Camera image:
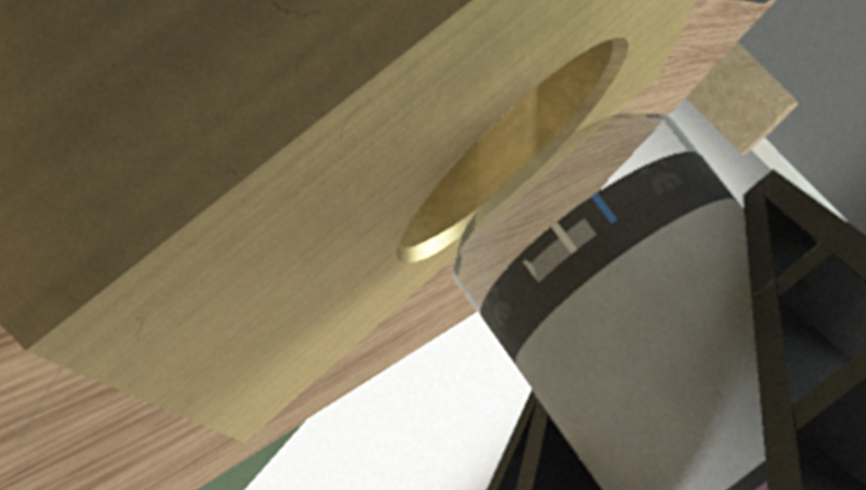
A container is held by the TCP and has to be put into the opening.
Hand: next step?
Tilt the container's rear end 7° to the right and 10° away from the viewer, pivoting on its leading end. Move the container 0.9 mm toward the viewer. Then slide it straight in.
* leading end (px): [557, 189]
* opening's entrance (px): [516, 153]
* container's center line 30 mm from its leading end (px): [724, 413]
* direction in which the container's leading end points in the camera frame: [-0.60, -0.78, 0.18]
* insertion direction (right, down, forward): [-0.70, -0.71, 0.02]
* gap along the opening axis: 5.8 mm
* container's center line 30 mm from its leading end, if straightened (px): [751, 387]
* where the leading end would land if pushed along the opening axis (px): [520, 152]
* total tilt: 12°
